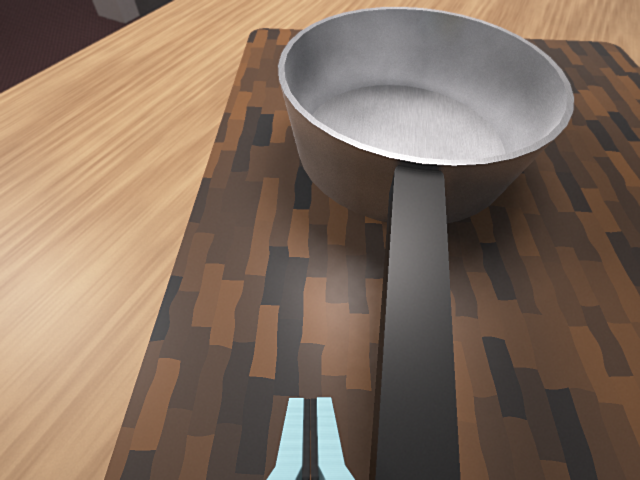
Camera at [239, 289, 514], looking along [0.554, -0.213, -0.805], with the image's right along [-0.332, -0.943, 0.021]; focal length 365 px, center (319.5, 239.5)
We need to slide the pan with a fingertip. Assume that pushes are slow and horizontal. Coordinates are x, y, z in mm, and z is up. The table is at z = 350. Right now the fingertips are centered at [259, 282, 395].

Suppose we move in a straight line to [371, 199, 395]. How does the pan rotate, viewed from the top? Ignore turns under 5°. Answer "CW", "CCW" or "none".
none
